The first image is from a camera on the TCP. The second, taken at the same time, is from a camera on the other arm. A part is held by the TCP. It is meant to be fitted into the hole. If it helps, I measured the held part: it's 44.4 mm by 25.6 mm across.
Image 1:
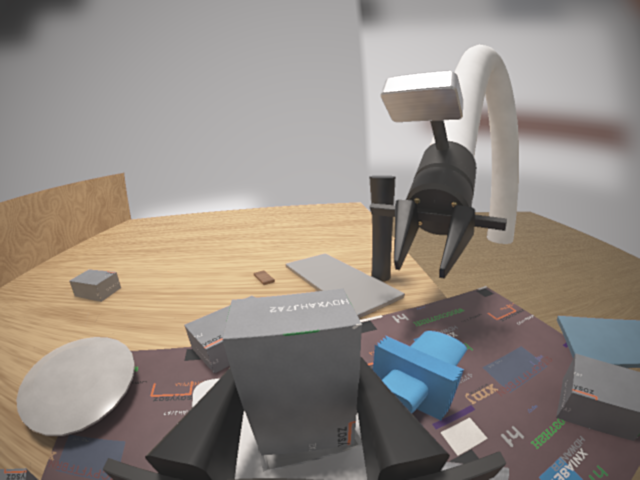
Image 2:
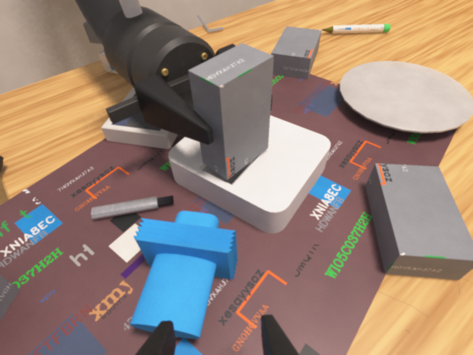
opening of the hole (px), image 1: (305, 436)
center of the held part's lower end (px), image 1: (304, 430)
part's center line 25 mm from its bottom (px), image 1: (300, 401)
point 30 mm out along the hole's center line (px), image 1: (300, 401)
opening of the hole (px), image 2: (234, 156)
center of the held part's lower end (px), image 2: (236, 155)
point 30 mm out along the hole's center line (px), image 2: (232, 125)
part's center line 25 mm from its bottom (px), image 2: (234, 129)
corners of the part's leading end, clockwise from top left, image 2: (202, 162), (243, 133), (268, 148), (227, 180)
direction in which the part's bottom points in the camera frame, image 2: [0.03, 0.67, 0.75]
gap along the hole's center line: 2.4 mm
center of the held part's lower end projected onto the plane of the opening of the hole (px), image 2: (236, 157)
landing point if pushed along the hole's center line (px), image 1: (305, 433)
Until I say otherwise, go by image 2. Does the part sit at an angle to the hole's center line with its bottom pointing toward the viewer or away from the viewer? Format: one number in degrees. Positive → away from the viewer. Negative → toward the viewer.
0
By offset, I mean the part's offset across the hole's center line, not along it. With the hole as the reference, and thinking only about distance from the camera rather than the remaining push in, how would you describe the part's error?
Closer to the camera than the target
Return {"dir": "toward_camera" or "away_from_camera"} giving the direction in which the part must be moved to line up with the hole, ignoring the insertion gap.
{"dir": "away_from_camera"}
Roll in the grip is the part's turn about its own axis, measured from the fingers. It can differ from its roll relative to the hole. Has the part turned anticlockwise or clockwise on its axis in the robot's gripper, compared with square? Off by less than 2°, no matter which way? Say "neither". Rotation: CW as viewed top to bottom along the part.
anticlockwise
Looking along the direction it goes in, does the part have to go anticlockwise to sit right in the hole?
Yes
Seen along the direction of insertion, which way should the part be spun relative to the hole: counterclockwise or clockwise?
It should be spun counterclockwise.
